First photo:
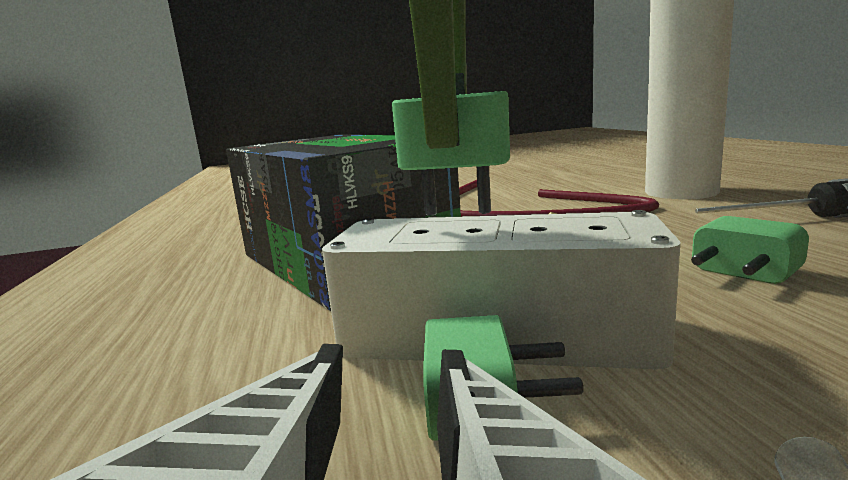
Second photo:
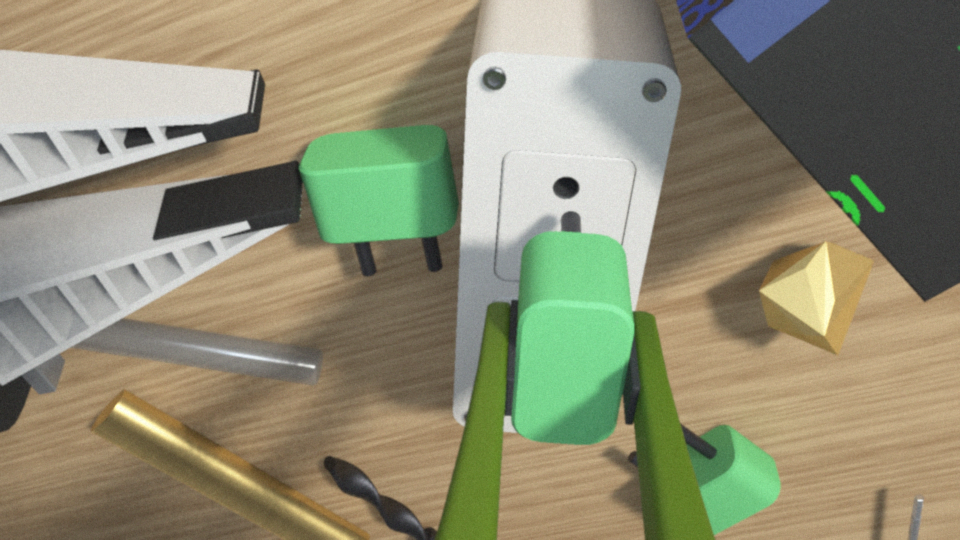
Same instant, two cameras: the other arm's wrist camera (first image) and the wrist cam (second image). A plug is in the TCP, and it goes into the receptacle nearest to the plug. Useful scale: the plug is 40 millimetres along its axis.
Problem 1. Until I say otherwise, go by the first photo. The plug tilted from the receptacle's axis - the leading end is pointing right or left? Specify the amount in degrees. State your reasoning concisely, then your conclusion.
Leading end at [457, 213]
20 mm back along its center line: [454, 156]
If it were straight, that would be at [454, 156]
The difference has a component of 0.0 px left
At about 2.95 px/mm, that's 0.0 / 2.95 = 0.0 mm
Its rear end leans asin(0.0 / 20) = 0° that way
So: 0 deg

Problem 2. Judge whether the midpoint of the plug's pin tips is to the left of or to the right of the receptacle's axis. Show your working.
Leading end at [457, 213], receptacle at [447, 231]
Gap along the axis ≈ 5.8 mm
Pushed straight in, it lands at [458, 229]
Its miss has a component of 11.6 px right
Scale that way ≈ 2.84 px/mm
Offset = 11.6 / 2.84 = 4.1 mm
So: right

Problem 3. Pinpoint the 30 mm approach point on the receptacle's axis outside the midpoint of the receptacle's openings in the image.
[441, 145]

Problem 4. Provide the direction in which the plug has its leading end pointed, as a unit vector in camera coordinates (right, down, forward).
[0.08, 0.96, 0.28]

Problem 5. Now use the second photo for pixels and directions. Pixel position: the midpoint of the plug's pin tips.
[566, 253]

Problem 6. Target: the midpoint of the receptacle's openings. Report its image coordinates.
[561, 223]

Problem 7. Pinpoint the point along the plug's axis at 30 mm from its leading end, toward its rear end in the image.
[568, 344]

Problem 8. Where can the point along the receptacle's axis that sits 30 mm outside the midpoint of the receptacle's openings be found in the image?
[562, 309]

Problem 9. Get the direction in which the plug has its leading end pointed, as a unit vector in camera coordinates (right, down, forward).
[0.07, -0.61, 0.79]

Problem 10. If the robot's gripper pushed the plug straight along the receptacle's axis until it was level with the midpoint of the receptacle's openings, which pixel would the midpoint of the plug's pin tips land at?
[566, 237]

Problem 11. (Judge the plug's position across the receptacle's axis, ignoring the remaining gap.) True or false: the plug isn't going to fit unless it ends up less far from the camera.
True

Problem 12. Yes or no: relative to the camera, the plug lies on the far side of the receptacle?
Yes
